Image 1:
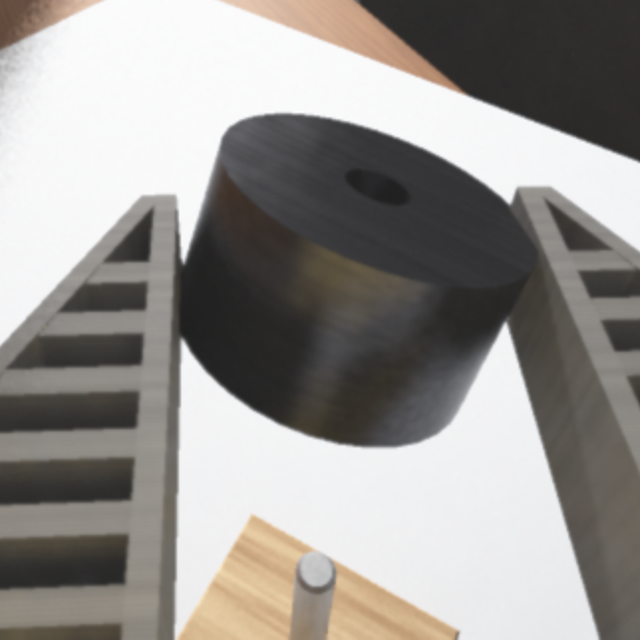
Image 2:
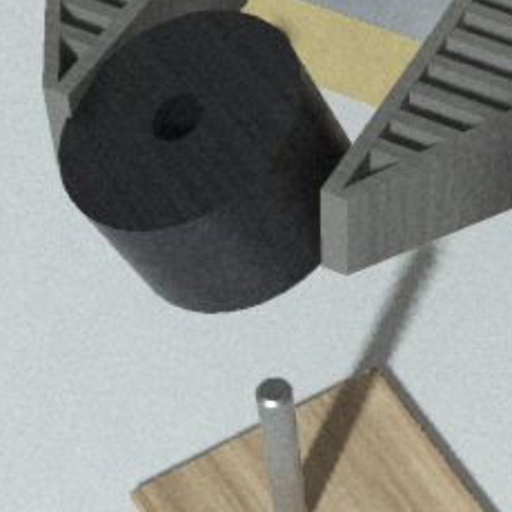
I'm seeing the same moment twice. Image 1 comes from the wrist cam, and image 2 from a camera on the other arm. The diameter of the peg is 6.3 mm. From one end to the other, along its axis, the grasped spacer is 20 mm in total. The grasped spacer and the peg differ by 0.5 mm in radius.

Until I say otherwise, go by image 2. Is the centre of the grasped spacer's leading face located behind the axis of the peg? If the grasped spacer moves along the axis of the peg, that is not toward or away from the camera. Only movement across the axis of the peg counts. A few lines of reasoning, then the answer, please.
Image 2: bottom at (244, 207), peg at (273, 389)
Image 1: bottom at (319, 333), peg at (316, 570)
Let g be the gap along the axis, d the offset away from image 2's camera, and s the offset to the right in image 2
s ≈ -0.5 mm
In image 2 it looks 25.6 mm out along the axis: 0.58 g + 0.82 d = 25.6
In image 1 it looks 24.2 mm out along the axis: 0.42 g - 0.61 d - 0.67 s = 24.2
Solving: g = 50.4 mm, d = -4.4 mm
Final answer: No

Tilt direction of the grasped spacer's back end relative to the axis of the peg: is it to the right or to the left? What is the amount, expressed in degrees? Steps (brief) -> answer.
Bottom at (244, 207)
10 mm back along its center line: (212, 163)
If it were straight, that would be at (237, 156)
The difference has a component of 26.3 px to the left
At about 7.53 px/mm, that's 26.3 / 7.53 = 3.5 mm
Its back end leans asin(3.5 / 10) = 20° that way, so its bottom points to the right
Final answer: 20° left

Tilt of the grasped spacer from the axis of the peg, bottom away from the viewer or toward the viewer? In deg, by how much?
1° away
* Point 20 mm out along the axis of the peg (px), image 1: (324, 502)
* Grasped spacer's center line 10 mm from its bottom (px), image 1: (347, 262)
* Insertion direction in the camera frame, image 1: [-0.01, 0.78, 0.62]
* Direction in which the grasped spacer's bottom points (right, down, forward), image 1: [-0.28, 0.87, 0.41]
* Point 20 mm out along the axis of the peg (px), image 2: (263, 316)
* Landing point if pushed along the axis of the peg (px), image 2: (274, 412)
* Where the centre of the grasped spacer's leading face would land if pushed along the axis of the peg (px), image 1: (299, 544)

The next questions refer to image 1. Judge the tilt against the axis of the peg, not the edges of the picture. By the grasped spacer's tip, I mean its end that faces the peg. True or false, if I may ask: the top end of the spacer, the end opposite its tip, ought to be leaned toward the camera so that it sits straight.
True
